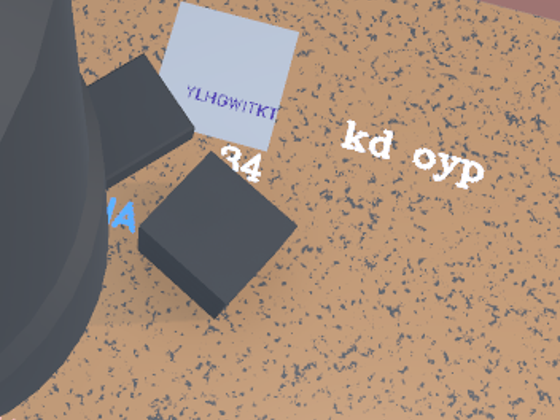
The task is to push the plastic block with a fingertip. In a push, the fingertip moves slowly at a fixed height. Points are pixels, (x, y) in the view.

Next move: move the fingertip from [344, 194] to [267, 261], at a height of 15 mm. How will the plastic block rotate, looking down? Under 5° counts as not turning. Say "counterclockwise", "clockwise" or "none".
clockwise
